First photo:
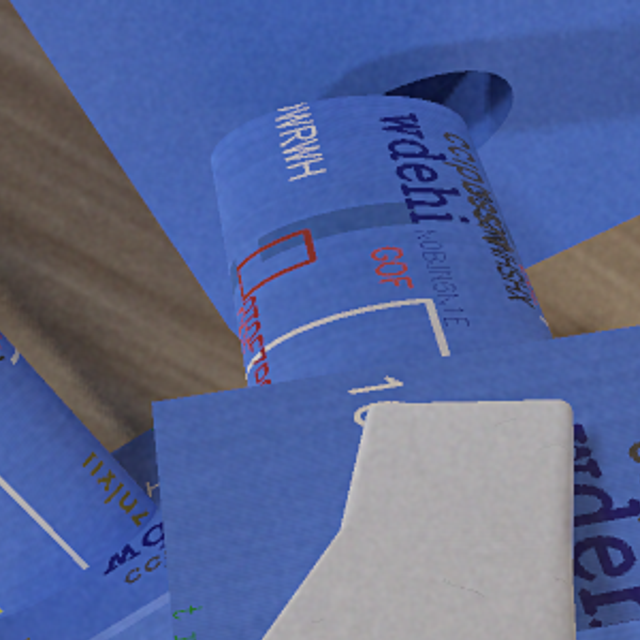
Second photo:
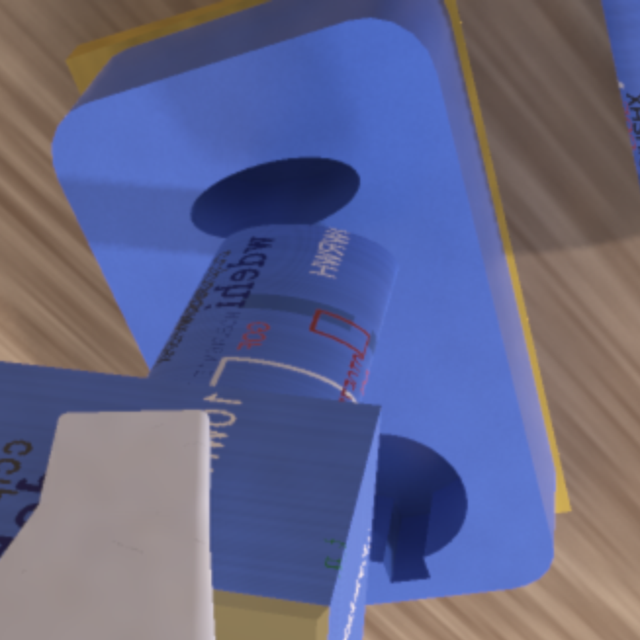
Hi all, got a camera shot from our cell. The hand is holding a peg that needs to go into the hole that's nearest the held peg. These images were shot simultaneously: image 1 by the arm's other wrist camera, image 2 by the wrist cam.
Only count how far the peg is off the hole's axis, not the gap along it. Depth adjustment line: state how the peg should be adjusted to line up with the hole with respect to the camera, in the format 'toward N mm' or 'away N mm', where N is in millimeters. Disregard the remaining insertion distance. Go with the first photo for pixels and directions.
away 7 mm
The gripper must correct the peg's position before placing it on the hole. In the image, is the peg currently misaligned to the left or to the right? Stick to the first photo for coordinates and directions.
To the left
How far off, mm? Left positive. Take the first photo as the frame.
8 mm
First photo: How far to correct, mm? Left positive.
-8 mm
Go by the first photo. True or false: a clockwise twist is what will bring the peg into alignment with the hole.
False
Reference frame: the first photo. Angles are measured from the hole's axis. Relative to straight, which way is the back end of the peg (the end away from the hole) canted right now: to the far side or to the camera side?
Far side
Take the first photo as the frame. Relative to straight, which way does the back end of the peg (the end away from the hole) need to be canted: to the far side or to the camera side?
Camera side
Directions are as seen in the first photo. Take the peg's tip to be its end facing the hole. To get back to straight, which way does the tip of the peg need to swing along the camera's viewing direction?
Away from the camera
